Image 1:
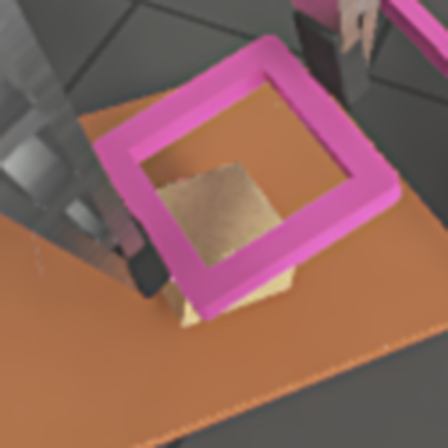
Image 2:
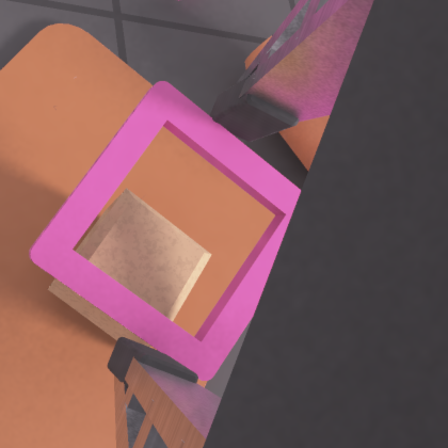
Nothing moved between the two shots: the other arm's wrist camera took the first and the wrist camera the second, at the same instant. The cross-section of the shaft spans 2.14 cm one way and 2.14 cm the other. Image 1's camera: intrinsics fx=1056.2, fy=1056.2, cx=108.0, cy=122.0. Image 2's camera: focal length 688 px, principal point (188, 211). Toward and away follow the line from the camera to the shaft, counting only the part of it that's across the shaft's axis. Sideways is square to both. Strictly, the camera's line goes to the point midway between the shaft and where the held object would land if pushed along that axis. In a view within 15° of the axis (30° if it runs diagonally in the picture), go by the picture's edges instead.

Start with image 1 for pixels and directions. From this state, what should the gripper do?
Swing the held collar's back end 15.7 deg to the right and 15.5 deg further from the camera, pivoting on its leading end. Twist it 2.0 deg clockwise, as seen from its back end. Move the held collar 3.4 mm to the left. Then push it straight on.
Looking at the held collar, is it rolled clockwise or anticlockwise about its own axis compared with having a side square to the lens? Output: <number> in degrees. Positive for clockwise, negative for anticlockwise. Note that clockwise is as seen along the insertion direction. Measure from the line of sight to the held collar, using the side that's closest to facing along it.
-12.9
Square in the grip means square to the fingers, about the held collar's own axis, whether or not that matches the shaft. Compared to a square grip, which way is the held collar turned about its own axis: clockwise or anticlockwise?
clockwise
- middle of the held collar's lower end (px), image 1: (242, 176)
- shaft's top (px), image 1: (216, 211)
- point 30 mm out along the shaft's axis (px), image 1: (234, 83)
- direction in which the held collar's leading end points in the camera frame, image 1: [0.29, 0.53, 0.80]
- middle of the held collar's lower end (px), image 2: (176, 231)
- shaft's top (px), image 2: (147, 259)
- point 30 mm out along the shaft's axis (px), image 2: (225, 198)
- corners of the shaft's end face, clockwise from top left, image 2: (133, 197), (204, 252), (161, 324), (84, 266)
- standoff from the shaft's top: 7.8 mm
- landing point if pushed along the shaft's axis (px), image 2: (159, 245)
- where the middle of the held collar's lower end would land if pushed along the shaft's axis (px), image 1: (237, 207)
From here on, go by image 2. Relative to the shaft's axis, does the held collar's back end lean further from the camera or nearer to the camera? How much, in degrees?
20.0 deg nearer
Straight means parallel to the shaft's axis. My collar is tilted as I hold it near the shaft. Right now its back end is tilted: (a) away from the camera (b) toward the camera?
b
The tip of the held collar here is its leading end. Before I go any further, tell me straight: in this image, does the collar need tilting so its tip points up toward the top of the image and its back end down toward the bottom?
No
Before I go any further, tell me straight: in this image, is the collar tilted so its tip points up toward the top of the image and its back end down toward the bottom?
Yes
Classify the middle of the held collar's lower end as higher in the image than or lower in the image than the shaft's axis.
higher
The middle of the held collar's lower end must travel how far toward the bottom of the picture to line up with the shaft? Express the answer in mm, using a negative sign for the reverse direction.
0.7
